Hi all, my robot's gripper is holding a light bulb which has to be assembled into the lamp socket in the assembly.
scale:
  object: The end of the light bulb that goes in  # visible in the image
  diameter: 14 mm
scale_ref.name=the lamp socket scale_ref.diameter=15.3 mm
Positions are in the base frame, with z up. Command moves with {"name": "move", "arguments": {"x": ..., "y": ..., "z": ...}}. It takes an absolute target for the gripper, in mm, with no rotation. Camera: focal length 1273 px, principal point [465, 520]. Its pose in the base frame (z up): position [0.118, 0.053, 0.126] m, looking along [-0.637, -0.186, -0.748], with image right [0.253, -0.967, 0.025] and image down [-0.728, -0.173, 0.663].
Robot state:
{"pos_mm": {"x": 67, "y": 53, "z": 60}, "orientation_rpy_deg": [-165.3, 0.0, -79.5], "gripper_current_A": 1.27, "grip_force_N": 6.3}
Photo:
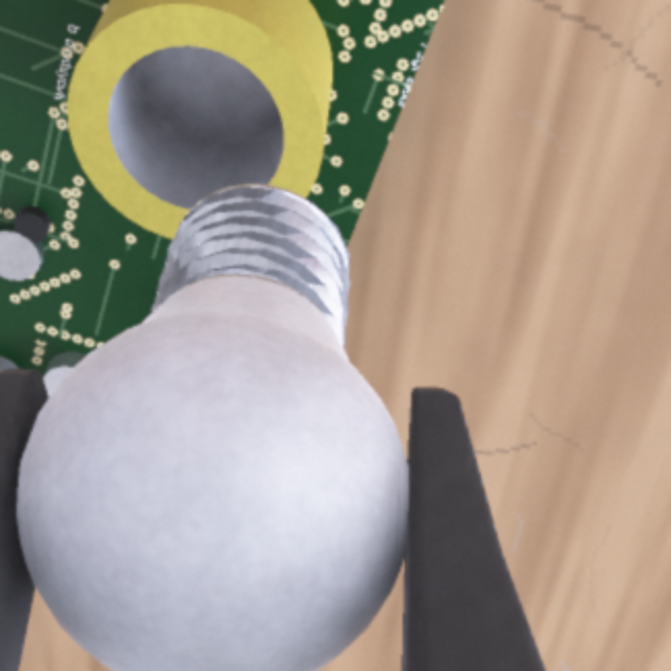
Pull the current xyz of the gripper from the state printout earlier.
{"x": 67, "y": 53, "z": 60}
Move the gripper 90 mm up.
{"name": "move", "arguments": {"x": 67, "y": 53, "z": 150}}
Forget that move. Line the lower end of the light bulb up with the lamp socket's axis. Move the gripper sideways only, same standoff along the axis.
{"name": "move", "arguments": {"x": 67, "y": 60, "z": 60}}
